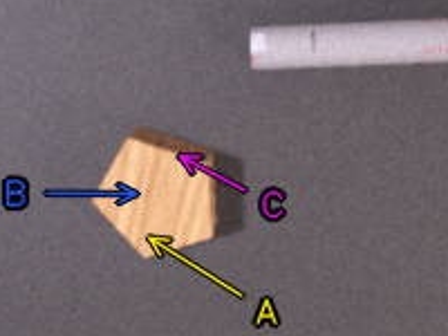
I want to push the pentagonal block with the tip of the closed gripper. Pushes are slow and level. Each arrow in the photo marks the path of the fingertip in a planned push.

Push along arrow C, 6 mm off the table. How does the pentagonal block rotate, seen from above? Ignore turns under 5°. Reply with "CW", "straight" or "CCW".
CCW

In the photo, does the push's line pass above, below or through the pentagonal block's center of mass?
Above it

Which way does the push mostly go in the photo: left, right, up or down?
left
